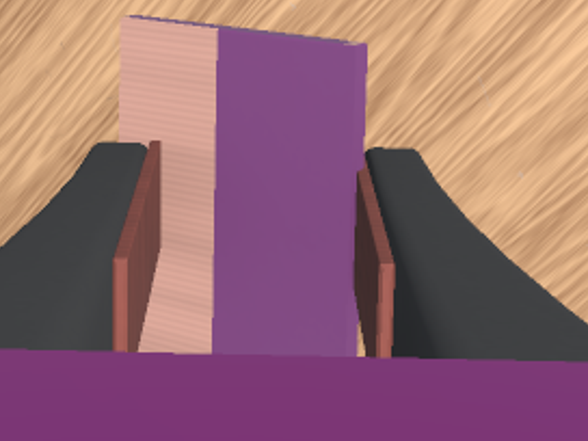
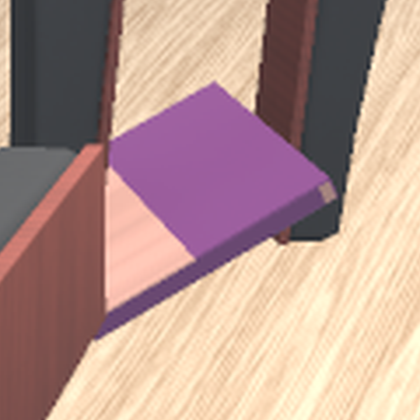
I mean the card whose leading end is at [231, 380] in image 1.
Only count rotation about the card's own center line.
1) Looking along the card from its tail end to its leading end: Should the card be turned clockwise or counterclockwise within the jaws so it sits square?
Counterclockwise
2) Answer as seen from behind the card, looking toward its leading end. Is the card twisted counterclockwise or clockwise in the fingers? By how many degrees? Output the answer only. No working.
Clockwise, 32 deg
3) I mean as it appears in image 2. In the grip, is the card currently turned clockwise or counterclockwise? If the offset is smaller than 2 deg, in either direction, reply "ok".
Counterclockwise
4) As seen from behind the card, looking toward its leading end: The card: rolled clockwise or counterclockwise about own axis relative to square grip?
Clockwise
